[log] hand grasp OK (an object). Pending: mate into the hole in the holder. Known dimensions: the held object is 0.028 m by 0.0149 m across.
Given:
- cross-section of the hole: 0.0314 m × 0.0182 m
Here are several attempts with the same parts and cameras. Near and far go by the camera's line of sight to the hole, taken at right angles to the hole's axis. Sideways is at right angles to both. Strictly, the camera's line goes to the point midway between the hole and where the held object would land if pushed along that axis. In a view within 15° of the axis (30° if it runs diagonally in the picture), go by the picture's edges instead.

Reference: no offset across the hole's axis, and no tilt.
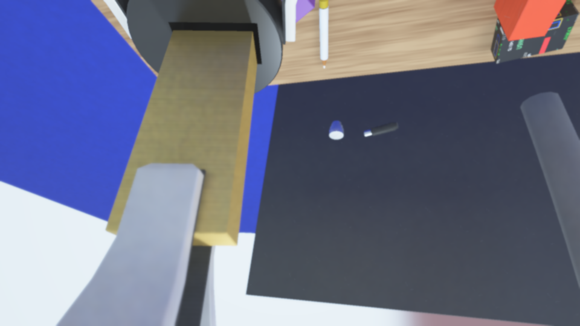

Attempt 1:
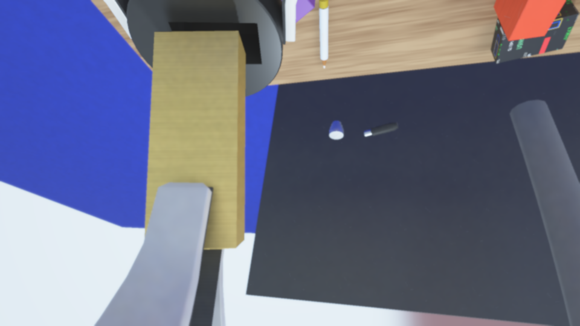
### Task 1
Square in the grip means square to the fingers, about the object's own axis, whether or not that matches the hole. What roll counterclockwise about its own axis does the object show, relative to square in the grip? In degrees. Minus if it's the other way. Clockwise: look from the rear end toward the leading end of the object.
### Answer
0
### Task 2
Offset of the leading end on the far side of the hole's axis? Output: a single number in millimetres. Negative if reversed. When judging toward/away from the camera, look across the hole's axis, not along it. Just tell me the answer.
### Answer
-1.6
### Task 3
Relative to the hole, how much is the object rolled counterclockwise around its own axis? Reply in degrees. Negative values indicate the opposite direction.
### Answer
0
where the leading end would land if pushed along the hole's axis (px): (205, 36)

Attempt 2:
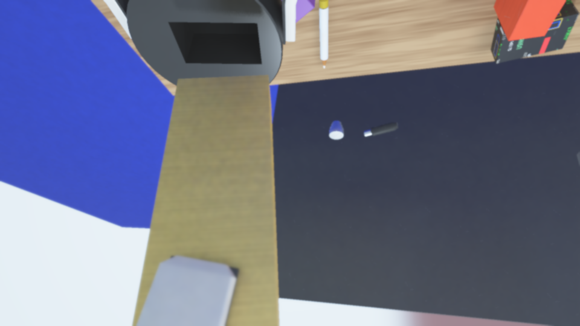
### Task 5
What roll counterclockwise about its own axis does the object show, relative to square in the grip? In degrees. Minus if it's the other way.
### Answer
0
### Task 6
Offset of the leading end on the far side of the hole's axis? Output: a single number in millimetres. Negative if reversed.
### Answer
-2.8
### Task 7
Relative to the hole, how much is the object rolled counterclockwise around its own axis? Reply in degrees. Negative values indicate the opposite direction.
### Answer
0
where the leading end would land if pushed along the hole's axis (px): (236, 43)
